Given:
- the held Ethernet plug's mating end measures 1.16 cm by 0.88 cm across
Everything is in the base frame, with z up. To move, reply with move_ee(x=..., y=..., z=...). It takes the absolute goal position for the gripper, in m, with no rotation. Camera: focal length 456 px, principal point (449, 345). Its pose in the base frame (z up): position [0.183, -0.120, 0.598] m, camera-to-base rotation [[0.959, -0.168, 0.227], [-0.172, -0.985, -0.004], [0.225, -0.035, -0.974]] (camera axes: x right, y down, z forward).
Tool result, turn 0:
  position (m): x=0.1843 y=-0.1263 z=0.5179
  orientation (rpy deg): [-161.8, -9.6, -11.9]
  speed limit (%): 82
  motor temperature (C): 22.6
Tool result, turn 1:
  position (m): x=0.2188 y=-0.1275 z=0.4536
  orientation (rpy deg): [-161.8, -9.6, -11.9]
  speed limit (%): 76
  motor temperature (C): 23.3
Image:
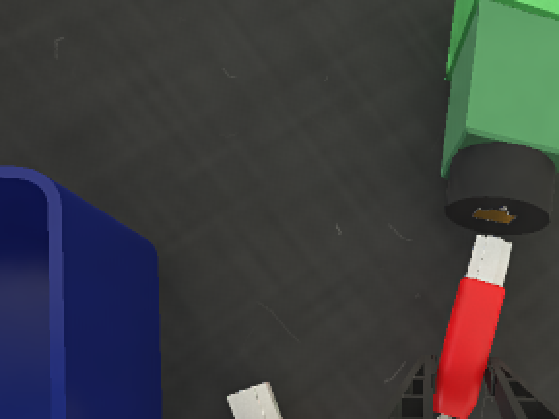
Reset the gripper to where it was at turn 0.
move_ee(x=0.1843, y=-0.1263, z=0.5179)
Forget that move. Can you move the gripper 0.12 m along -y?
move_ee(x=0.2188, y=-0.2475, z=0.4536)
